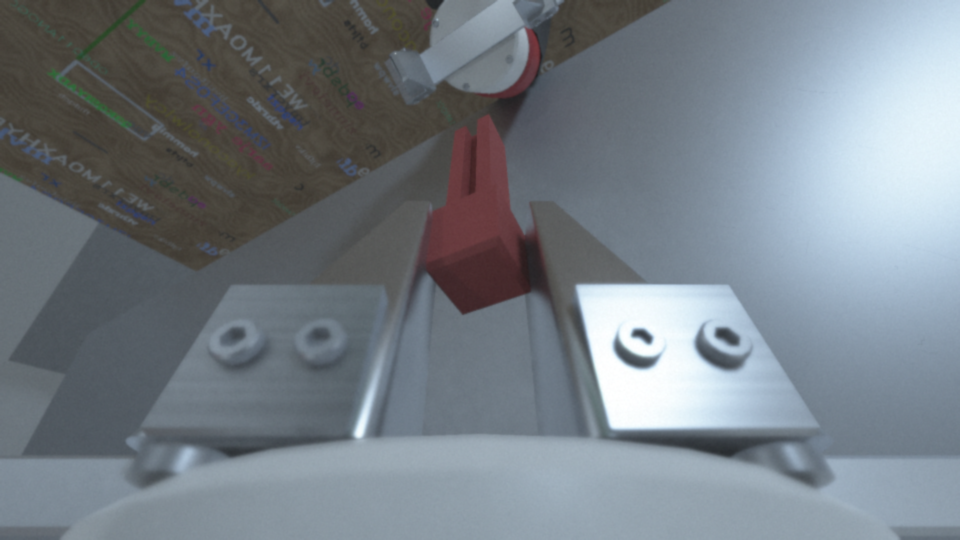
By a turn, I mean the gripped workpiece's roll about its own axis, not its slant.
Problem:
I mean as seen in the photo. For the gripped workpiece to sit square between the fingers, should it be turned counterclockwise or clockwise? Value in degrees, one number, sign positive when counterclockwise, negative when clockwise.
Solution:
-27.0
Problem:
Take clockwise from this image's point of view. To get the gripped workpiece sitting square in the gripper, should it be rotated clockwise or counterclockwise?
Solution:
clockwise
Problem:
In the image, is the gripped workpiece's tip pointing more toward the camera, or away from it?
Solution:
away
